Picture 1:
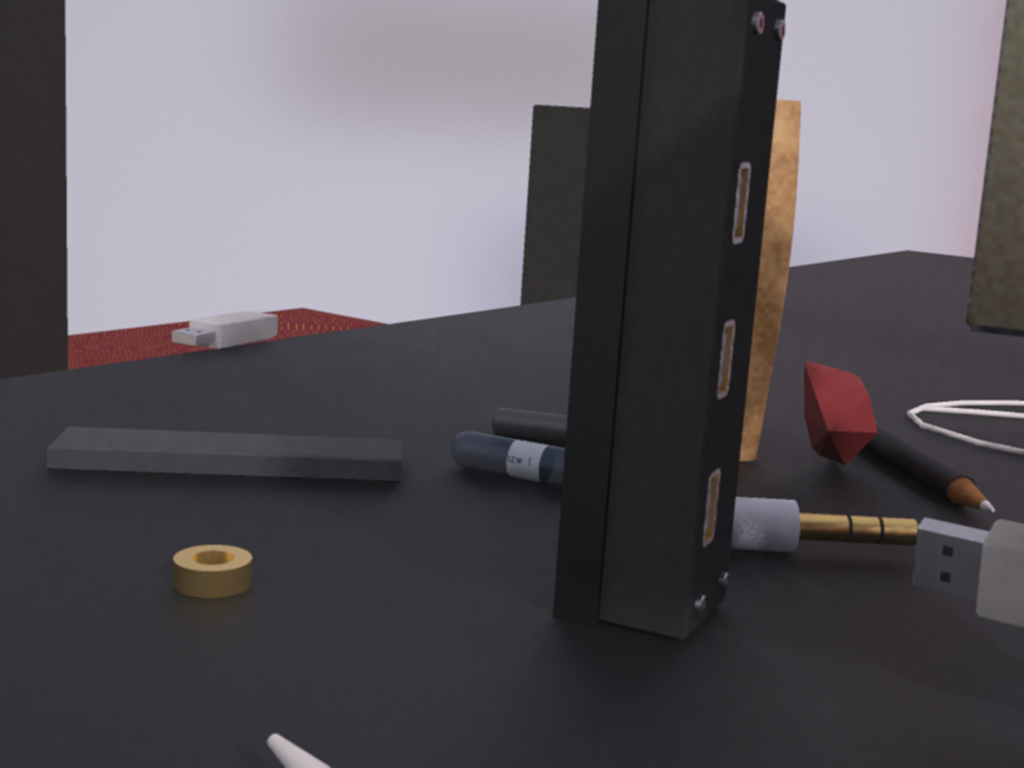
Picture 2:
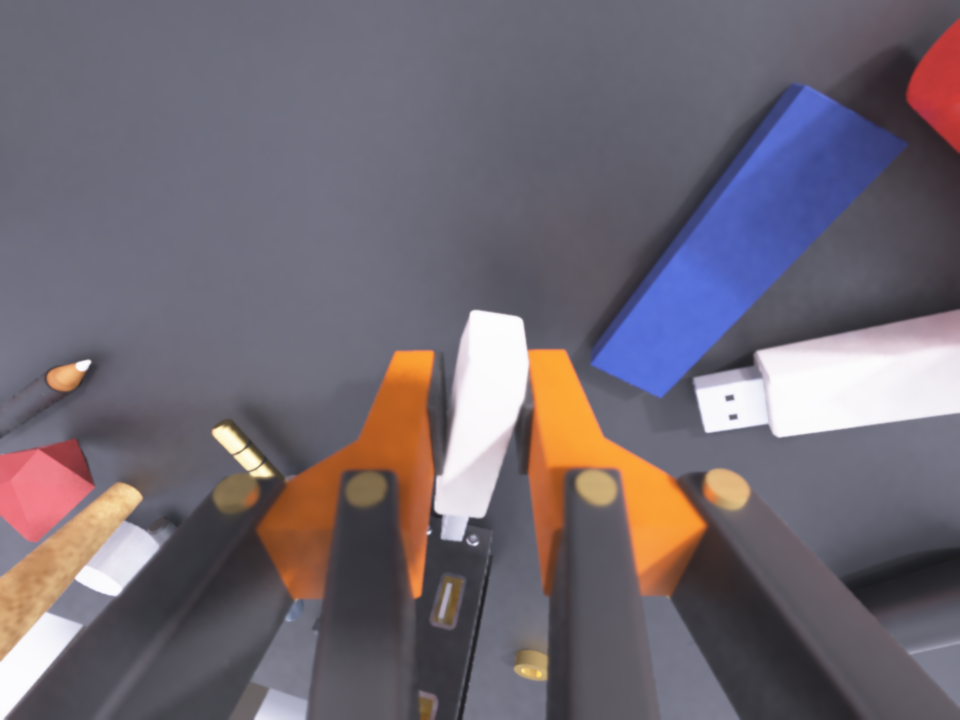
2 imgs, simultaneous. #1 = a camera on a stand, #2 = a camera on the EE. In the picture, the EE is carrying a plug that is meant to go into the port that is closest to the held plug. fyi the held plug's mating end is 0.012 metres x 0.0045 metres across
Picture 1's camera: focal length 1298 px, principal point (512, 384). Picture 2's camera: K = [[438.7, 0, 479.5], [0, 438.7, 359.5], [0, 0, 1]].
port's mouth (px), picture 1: (711, 507)
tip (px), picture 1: (918, 551)
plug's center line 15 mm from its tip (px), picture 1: (1003, 571)
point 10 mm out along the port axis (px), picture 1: (761, 517)
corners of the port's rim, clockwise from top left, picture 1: (710, 479), (718, 473), (712, 535), (704, 542)
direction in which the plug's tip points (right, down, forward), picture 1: [-0.84, -0.17, 0.51]
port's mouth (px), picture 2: (448, 599)
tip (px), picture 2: (452, 515)
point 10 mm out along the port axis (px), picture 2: (449, 582)
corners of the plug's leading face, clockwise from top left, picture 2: (444, 492), (463, 494), (461, 541), (441, 539)
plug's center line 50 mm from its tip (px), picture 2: (497, 339)
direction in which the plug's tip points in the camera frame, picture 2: [-0.18, 0.77, 0.61]
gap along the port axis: 39.1 mm
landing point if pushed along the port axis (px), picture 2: (448, 596)
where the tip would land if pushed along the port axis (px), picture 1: (711, 511)
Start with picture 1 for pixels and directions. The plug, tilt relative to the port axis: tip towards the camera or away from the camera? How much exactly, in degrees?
away, 6°
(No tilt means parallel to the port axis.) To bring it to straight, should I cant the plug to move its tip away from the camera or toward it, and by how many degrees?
Tip toward the camera, 6°
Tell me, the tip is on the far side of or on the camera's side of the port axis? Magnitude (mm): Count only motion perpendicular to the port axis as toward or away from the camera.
far side, 0.5 mm
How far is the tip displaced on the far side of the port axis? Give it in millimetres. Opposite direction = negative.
+0.5
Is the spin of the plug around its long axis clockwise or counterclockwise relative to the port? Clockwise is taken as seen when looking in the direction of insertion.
counterclockwise
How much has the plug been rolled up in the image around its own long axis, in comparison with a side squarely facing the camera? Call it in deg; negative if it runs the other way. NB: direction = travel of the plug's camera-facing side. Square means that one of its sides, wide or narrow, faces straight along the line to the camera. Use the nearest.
-29
